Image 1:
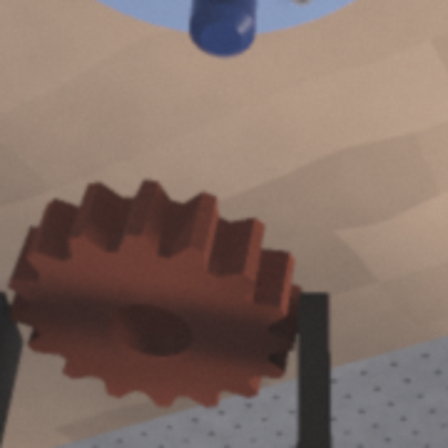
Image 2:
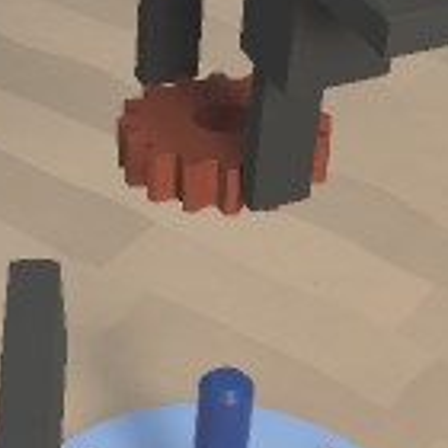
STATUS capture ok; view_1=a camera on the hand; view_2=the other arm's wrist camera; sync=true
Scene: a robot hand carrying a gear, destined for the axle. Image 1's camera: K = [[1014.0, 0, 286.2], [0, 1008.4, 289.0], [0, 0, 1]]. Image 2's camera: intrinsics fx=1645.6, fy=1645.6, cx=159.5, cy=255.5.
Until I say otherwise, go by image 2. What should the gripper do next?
Tilt the gear's tail end 3° to the right and 5° toward the viewer, pivoting on its leading end. Move the gear 4.5 mm to the right and 3.0 mm toward the viewer. Then guide it straight on.

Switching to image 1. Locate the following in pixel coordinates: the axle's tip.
(221, 39)

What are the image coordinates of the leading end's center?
(164, 277)

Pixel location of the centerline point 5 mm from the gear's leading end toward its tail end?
(156, 308)

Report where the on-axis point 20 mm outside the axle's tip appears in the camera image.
(213, 129)

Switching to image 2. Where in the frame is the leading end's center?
(223, 163)

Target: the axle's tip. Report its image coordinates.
(227, 378)

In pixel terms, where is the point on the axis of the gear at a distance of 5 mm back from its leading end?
(223, 136)

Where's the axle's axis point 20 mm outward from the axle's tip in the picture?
(236, 292)

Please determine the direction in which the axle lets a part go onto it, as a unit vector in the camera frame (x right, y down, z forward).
[-0.05, 0.79, 0.61]

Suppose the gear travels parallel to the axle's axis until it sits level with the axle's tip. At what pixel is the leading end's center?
(204, 364)

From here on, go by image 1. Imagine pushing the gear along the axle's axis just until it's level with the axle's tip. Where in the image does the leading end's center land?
(190, 51)
